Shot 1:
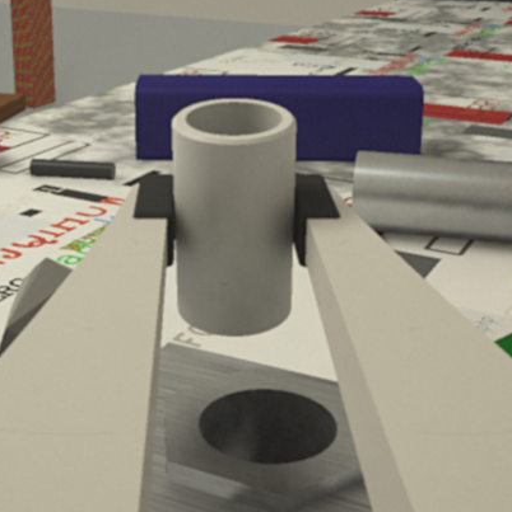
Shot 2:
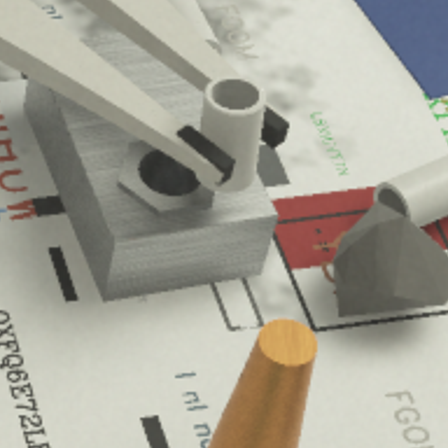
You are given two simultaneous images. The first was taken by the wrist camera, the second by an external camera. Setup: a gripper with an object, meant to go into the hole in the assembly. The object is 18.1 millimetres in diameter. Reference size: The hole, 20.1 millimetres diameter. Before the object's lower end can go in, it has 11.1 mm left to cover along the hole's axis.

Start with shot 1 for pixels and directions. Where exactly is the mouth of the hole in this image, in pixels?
(267, 423)
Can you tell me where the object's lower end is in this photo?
(234, 304)
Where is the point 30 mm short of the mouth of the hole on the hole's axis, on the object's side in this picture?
(271, 229)
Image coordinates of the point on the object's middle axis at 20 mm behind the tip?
(234, 190)
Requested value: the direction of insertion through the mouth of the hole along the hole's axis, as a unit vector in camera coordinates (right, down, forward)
[0.00, 0.96, 0.26]
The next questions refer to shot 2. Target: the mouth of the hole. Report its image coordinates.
(170, 172)
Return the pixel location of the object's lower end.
(225, 172)
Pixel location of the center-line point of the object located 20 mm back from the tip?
(231, 124)
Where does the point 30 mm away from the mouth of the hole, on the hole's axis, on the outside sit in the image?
(185, 106)
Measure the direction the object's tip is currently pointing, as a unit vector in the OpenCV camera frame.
[0.07, 0.72, 0.69]
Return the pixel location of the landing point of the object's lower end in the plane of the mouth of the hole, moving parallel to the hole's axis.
(219, 196)
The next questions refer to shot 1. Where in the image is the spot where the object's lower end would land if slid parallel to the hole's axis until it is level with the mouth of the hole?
(233, 368)
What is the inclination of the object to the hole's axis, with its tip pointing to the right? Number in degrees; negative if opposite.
1
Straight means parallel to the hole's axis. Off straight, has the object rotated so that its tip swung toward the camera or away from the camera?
Away from the camera
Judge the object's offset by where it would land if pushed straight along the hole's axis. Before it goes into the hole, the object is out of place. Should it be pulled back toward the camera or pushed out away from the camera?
Pulled back
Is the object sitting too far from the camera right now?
Yes
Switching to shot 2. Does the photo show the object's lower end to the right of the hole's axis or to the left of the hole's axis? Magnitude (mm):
16.3 mm right
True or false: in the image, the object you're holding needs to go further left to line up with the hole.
True
